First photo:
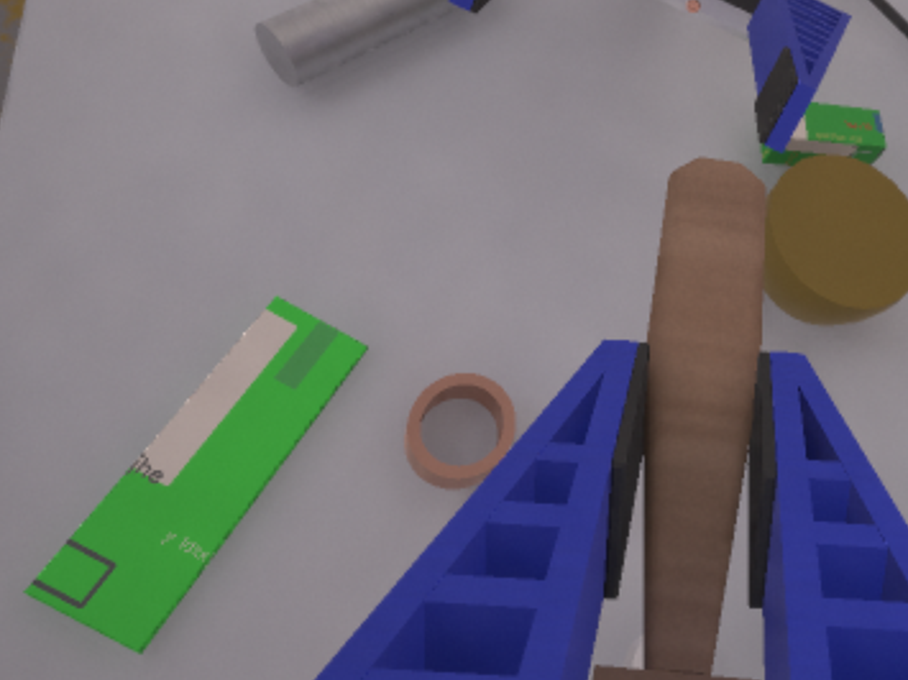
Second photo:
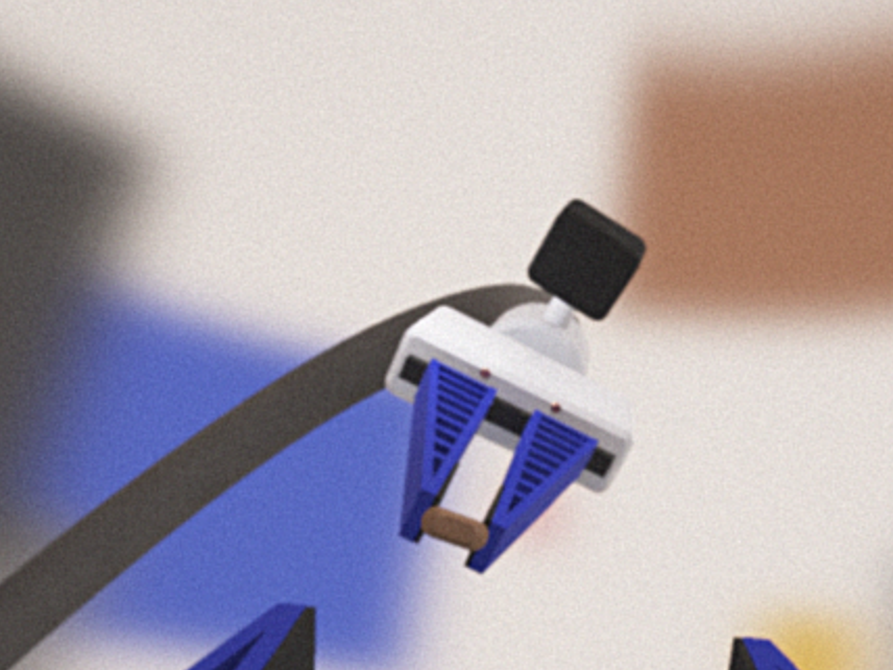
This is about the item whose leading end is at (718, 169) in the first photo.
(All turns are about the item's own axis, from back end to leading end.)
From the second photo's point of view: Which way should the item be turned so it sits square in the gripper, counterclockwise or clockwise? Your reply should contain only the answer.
Clockwise
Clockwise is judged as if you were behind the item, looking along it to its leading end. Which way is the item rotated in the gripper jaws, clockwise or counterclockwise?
Clockwise
